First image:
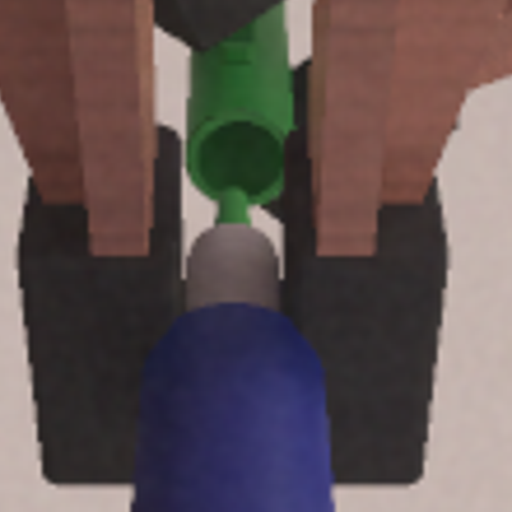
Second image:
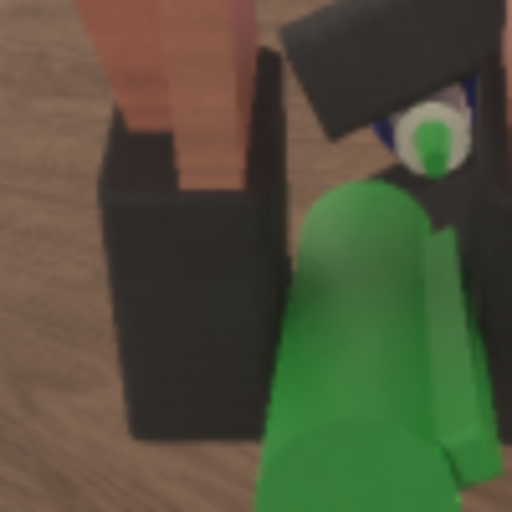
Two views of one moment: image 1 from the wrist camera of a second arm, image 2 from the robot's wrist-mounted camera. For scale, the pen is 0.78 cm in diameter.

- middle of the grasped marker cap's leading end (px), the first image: (240, 160)
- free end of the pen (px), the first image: (232, 199)
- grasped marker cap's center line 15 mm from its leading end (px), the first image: (239, 90)
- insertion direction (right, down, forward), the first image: [0.00, 0.57, -0.82]
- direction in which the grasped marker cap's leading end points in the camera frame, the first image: [0.00, 0.57, -0.82]
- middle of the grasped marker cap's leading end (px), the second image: (366, 245)
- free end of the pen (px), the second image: (435, 164)
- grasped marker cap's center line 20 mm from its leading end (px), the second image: (363, 331)
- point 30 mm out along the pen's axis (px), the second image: (447, 266)
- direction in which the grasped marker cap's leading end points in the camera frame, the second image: [-0.01, -0.30, 0.95]
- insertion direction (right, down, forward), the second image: [-0.01, -0.30, 0.95]
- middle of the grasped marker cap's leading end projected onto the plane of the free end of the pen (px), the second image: (368, 185)
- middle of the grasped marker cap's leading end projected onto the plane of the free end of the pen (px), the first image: (241, 264)
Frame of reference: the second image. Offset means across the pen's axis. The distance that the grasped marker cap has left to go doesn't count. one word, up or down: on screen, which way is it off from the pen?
down
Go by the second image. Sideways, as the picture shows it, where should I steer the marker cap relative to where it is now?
Further right
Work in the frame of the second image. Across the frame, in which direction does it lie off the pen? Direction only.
left
